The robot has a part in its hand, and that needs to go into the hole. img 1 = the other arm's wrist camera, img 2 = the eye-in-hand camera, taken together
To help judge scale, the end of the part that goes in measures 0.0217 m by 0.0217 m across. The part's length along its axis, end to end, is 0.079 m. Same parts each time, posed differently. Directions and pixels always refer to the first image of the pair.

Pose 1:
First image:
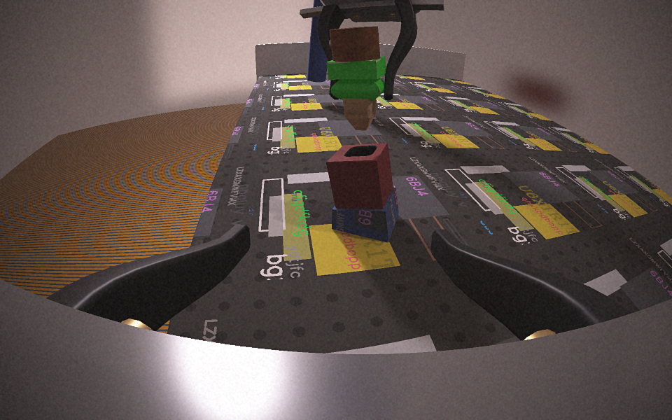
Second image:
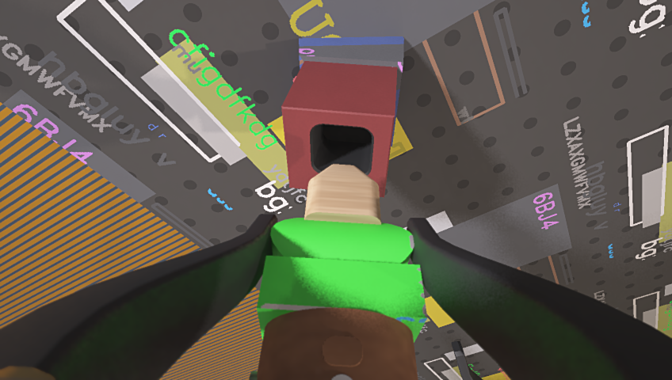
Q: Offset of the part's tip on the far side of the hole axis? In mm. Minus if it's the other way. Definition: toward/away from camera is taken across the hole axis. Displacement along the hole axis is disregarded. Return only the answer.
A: 2.6
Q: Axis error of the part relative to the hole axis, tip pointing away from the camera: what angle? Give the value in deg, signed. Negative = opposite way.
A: 6.1
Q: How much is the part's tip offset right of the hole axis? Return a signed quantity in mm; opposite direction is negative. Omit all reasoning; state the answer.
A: 3.8

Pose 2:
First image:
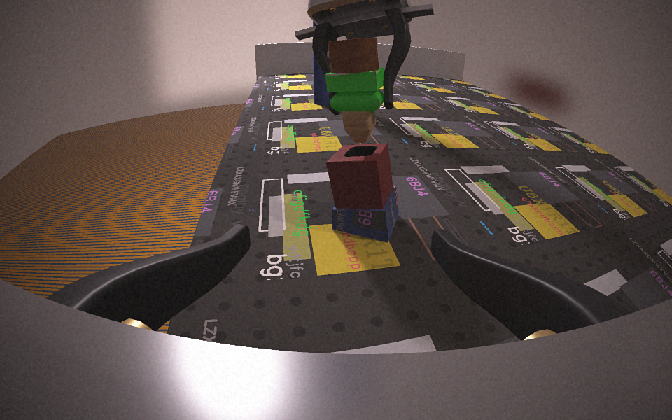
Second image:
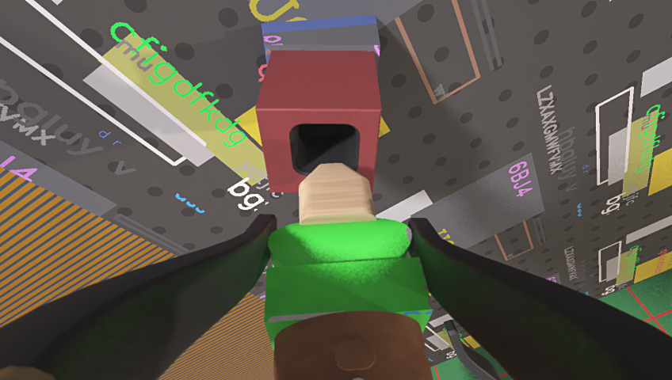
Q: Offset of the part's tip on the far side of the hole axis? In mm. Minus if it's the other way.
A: -2.6
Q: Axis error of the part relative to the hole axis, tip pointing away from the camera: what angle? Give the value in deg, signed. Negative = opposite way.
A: 3.4
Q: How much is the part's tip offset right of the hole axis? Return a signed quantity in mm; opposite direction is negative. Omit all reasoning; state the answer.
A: 1.7

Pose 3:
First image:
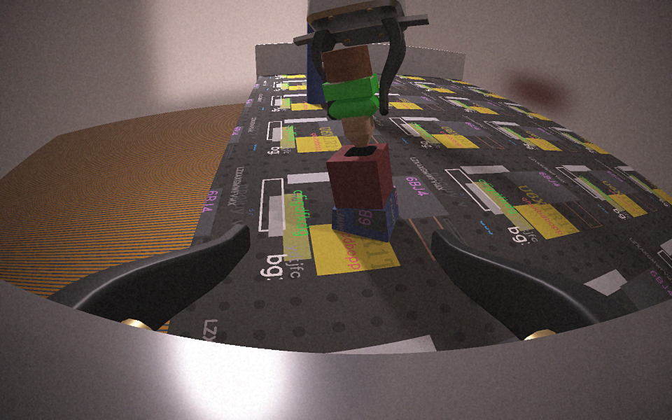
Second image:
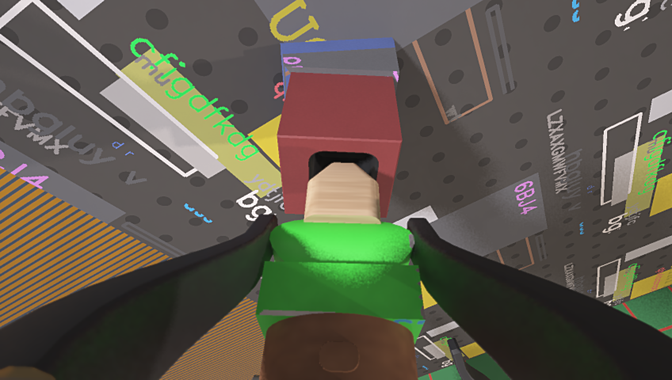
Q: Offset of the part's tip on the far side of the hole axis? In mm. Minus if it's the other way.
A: 5.1
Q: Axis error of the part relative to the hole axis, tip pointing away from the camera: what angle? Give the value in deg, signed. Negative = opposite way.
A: 2.1
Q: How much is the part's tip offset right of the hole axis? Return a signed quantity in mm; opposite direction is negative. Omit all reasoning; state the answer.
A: 1.8

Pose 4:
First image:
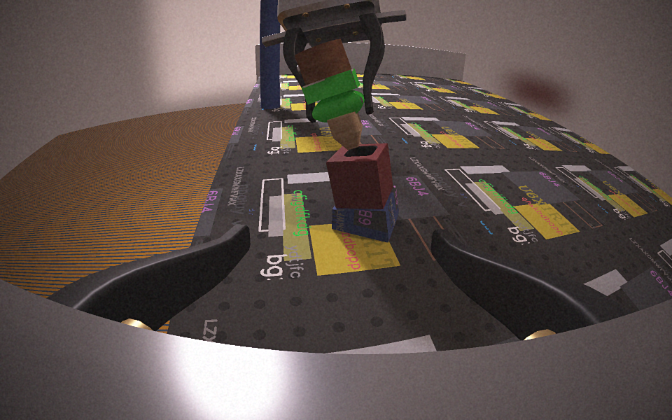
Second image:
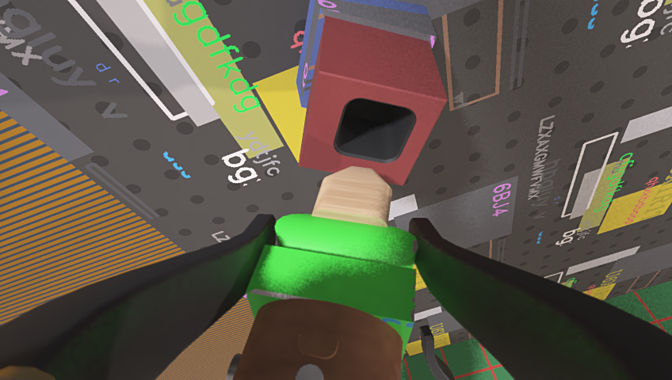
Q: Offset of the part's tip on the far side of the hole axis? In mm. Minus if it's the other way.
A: -12.2
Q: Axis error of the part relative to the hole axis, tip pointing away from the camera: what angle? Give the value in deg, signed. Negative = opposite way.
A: -3.1
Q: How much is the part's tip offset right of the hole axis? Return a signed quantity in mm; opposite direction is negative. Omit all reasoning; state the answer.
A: -5.3

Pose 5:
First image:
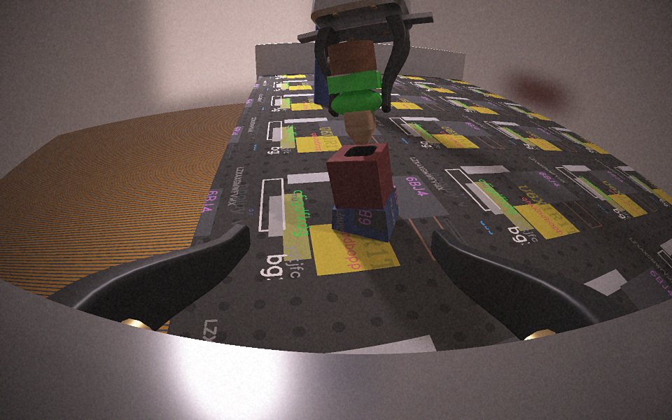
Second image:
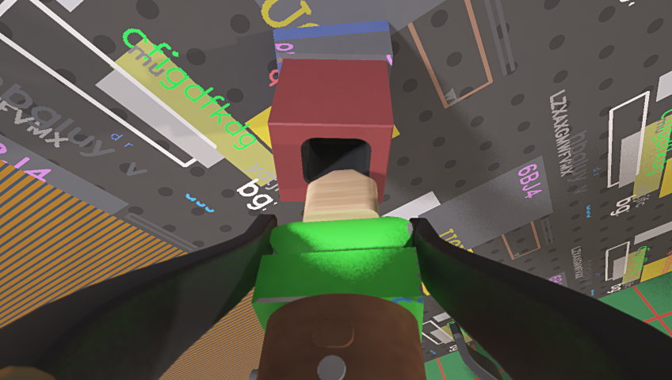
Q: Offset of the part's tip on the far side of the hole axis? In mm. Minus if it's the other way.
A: -2.6
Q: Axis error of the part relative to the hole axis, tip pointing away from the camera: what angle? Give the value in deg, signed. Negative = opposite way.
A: -7.5
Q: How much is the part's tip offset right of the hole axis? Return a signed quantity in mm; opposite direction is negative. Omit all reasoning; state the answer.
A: 2.4

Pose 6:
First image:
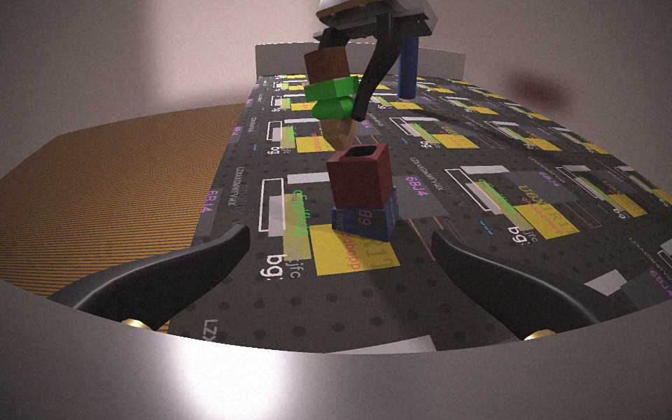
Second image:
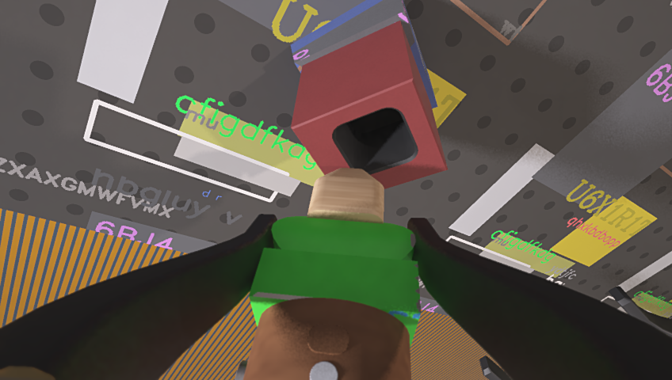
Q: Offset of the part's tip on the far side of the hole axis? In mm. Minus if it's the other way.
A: -2.2
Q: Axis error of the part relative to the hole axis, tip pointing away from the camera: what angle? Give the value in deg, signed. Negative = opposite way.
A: -5.8
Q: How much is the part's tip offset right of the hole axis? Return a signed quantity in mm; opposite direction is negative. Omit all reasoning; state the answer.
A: -14.0
